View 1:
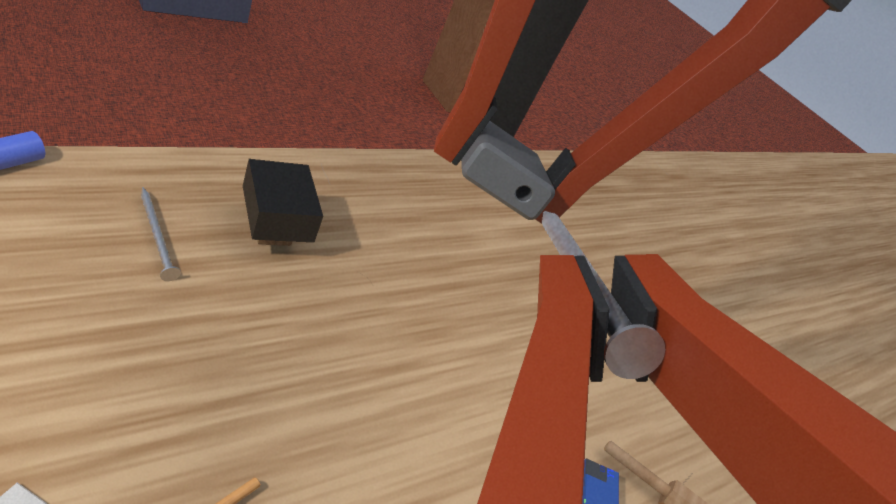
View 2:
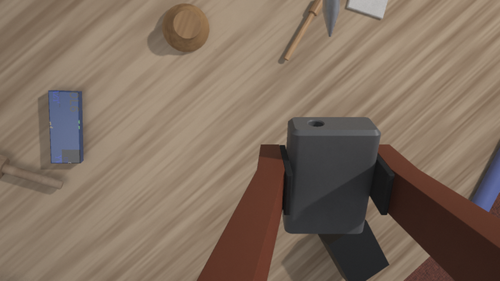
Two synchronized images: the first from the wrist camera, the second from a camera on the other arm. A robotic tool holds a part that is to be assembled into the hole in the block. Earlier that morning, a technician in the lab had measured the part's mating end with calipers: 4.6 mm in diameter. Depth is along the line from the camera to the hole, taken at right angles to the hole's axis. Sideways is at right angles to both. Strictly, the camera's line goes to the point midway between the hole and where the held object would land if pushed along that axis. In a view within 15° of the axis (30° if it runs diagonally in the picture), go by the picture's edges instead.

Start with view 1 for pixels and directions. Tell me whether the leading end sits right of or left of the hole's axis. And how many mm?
3.8 mm right
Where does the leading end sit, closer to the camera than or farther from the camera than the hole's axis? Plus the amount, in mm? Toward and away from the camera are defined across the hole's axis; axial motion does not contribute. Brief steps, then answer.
View 1: leading end at [544, 212], hole at [523, 193]
View 2: leading end at [329, 36], hole at [315, 123]
Let g be the gap along the axis, d the offset away from view 1's camera, and s the offset to the right in view 1
s ≈ 3.8 mm
In view 1 it looks 6.4 mm out along the axis: 0.33 g + 0.94 d - 0.03 s = 6.4
In view 2 it looks 24.4 mm out along the axis: 0.92 g + 0.14 d - 0.37 s = 24.4
Solving: g = 28.5 mm, d = -3.1 mm
Answer: 3.1 mm closer
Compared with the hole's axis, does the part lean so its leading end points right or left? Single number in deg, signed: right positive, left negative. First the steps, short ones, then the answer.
Leading end at [544, 212]
50 mm back along its center line: [601, 299]
If it were straight, that would be at [579, 300]
The difference has a component of 20.3 px right
At about 5.24 px/mm, that's 20.3 / 5.24 = 3.9 mm
Its rear end leans asin(3.9 / 50) = 4° that way, so its leading end points left
Answer: -4
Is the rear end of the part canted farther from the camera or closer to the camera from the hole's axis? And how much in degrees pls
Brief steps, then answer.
Leading end at [544, 212]
50 mm back along its center line: [601, 299]
If it were straight, that would be at [579, 300]
The difference has a component of 7.0 px farther from the camera
At about 4.5 px/mm, that's 7.0 / 4.5 = 1.6 mm
Its rear end leans asin(1.6 / 50) = 2° that way, so its leading end points closer to the camera
Answer: 2 deg farther
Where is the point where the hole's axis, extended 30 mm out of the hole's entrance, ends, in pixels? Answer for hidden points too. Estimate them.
[535, 229]
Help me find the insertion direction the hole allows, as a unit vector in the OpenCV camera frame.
[0.02, -0.40, 0.92]
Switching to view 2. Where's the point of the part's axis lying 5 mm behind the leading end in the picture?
[330, 18]
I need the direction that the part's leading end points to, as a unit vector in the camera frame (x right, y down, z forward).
[0.07, 0.87, 0.49]
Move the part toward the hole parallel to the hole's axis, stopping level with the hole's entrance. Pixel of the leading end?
[320, 129]
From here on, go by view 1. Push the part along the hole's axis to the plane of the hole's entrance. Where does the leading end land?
[532, 180]
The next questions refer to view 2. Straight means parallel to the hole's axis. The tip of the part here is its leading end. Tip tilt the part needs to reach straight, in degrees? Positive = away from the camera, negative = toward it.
-4°
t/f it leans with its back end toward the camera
true
